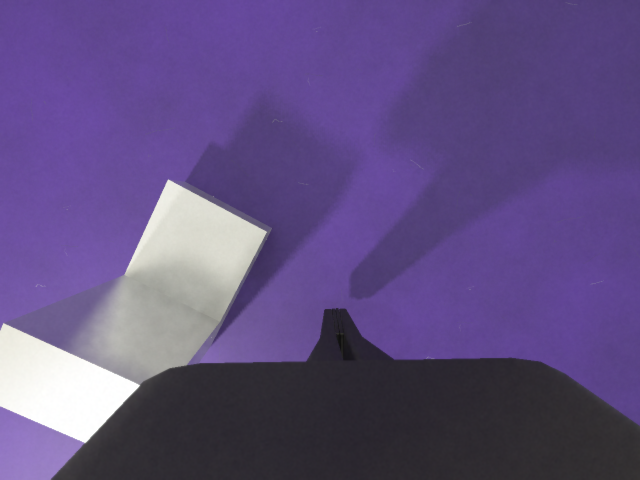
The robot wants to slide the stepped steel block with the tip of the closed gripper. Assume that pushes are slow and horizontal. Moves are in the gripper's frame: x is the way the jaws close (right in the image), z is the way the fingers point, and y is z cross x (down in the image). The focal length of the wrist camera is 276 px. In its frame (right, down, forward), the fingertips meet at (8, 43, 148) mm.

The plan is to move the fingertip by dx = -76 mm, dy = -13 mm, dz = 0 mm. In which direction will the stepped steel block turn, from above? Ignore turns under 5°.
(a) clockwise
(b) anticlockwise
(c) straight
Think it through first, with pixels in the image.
The push goes from (335, 321) to (190, 299).
In the image, it goes mostly left.
The center of mass is at (161, 307). Projected to the push's height, it's at (175, 297).
The push's line passes through the center of mass.
Pushing left, through the center of mass, slides it with almost no turn.
Answer: c
